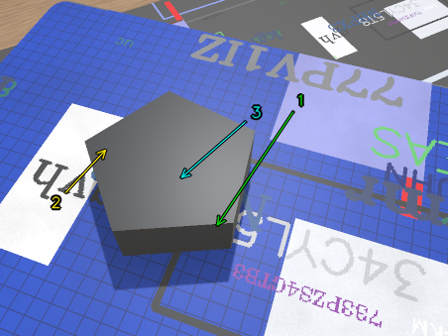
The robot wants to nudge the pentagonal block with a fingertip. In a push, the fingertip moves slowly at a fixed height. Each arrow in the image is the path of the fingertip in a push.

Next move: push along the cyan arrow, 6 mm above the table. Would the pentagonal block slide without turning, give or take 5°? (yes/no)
yes
